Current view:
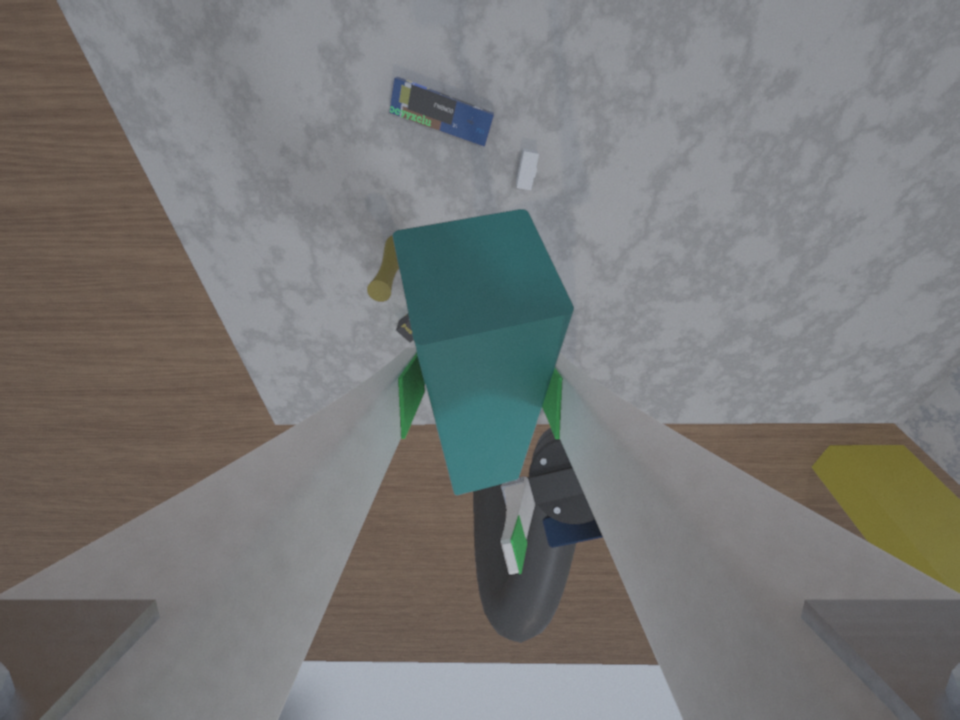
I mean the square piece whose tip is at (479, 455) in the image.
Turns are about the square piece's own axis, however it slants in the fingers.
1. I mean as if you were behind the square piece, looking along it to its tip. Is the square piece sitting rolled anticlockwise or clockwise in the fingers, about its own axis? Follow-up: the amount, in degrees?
14 deg anticlockwise
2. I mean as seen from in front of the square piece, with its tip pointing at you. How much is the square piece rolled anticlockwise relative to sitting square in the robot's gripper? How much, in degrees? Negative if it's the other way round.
-14
